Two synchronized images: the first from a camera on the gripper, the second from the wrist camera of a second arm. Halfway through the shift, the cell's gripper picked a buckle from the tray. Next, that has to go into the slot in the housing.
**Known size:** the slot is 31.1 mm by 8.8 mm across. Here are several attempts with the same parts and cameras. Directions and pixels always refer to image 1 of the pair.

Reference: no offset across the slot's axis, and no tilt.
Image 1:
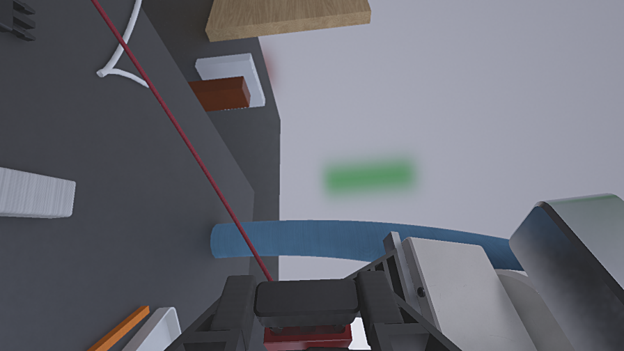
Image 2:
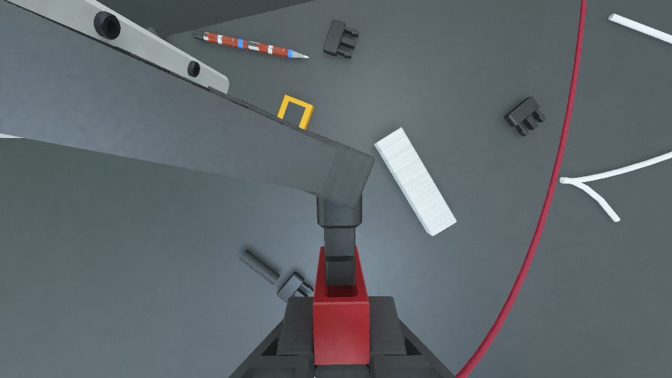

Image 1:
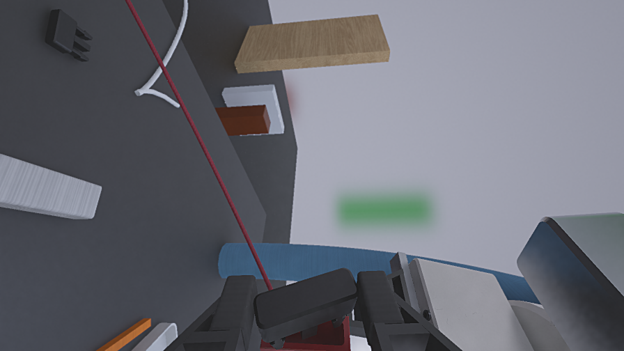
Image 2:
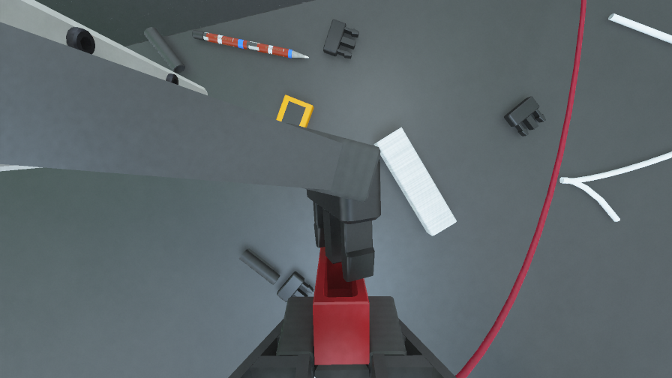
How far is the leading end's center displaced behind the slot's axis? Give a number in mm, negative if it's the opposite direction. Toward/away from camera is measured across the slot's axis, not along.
0.4

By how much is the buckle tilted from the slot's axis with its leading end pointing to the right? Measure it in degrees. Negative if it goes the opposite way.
-1

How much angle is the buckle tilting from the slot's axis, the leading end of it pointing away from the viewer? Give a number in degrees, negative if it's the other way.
2

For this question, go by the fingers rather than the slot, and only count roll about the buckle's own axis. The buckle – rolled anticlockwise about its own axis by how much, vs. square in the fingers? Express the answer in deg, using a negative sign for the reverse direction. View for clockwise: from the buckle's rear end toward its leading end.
16

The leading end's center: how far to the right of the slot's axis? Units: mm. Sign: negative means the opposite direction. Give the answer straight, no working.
0.1

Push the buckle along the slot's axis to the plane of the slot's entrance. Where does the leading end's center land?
(306, 330)
